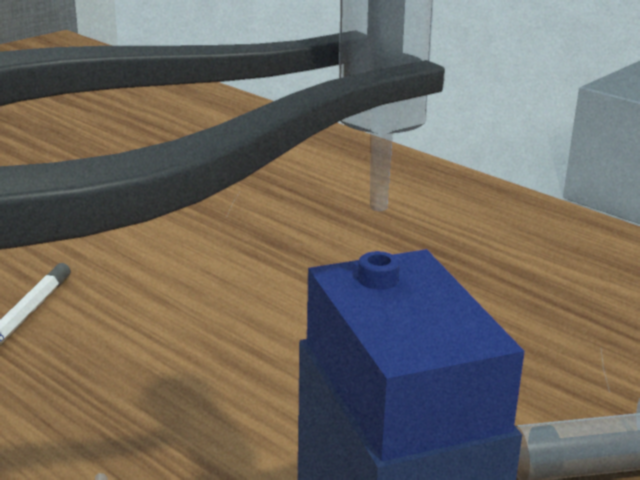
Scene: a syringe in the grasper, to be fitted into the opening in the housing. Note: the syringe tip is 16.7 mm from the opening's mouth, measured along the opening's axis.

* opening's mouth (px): [379, 260]
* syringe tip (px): [378, 207]
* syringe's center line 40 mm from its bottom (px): [384, 48]
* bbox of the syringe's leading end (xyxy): [370, 203, 387, 211]
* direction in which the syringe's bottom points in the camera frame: [-0.01, 0.89, 0.46]
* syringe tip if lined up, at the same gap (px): [382, 200]
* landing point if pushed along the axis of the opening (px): [375, 267]

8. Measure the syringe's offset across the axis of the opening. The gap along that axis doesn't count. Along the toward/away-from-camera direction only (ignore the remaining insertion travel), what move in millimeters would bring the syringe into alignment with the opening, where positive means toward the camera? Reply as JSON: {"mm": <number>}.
{"mm": -4}

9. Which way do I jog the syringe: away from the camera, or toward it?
away
